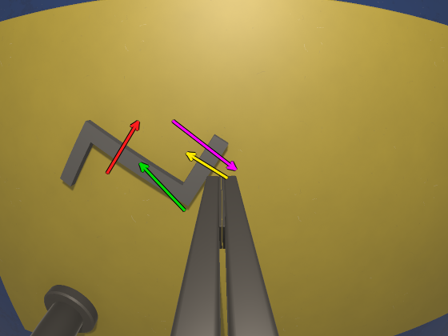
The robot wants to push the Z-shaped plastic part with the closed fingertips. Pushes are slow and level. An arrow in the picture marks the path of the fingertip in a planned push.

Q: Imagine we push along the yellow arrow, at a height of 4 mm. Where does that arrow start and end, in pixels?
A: From [226, 177] to [187, 153]

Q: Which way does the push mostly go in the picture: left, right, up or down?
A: left

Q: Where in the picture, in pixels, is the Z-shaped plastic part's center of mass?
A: [136, 162]

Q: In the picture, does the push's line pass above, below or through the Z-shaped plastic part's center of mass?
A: Above it

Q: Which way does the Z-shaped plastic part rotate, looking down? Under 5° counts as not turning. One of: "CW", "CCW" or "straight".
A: CCW
